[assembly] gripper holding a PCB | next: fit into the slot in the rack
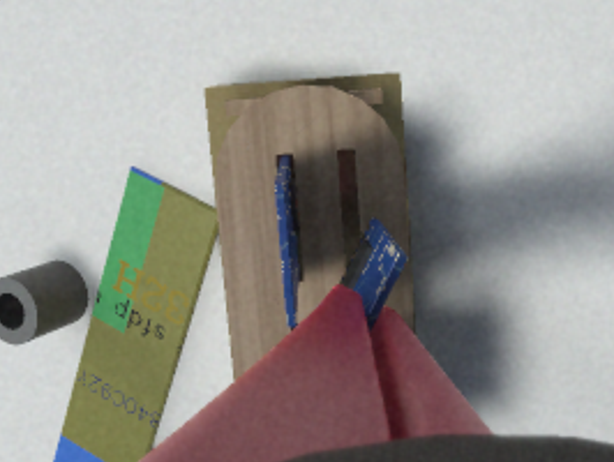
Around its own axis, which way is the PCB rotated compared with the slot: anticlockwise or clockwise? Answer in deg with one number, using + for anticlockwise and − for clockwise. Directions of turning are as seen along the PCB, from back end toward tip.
-31
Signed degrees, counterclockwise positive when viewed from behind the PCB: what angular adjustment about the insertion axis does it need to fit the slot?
+31
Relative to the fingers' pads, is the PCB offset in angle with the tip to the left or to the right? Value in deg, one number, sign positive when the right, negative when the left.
-1
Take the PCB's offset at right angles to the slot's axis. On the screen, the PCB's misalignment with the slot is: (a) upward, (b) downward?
(b) downward
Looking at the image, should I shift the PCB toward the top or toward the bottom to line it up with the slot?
Shift it toward the top of the image.
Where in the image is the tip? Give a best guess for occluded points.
[347, 275]
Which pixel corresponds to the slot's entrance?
[350, 214]
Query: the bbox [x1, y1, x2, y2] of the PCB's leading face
[315, 216, 379, 333]
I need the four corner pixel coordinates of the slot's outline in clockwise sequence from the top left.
[336, 149], [354, 148], [363, 277], [346, 278]
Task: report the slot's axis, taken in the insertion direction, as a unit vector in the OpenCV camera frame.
[-0.01, -0.23, 0.97]
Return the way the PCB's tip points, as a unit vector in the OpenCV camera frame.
[-0.04, -0.19, 0.98]
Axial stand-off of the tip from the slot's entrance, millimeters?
Unclear when looking along the axis: about 10 to 32 mm. A look from the side would help.
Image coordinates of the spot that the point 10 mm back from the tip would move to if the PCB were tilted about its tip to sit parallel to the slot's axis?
[349, 287]
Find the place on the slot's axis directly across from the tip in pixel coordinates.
[353, 225]
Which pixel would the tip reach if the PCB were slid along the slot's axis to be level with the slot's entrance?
[344, 261]
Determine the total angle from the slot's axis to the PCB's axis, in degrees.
3
